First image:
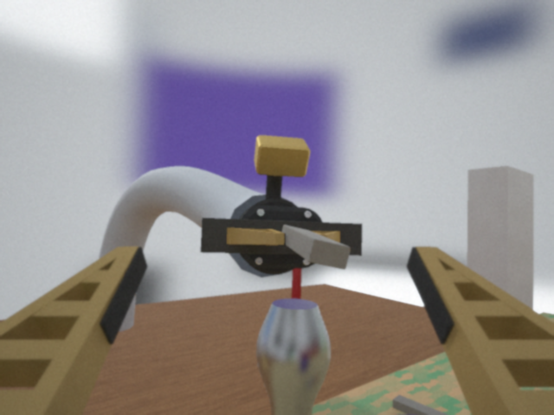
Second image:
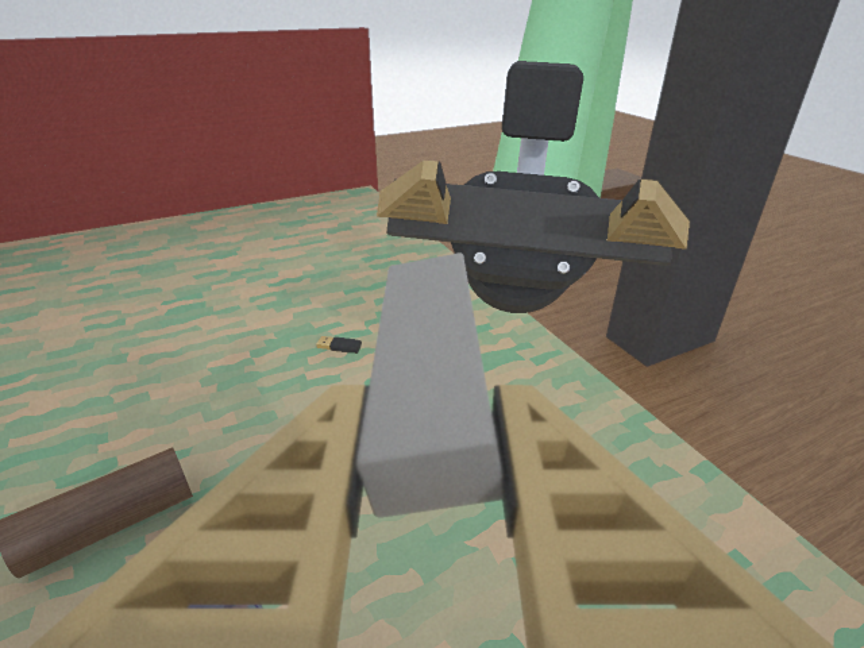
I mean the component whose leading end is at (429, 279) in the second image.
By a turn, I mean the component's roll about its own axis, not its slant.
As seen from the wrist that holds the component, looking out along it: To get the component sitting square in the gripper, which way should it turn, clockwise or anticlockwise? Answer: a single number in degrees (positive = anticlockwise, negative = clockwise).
-11
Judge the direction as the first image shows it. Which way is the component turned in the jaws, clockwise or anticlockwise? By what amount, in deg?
11° clockwise
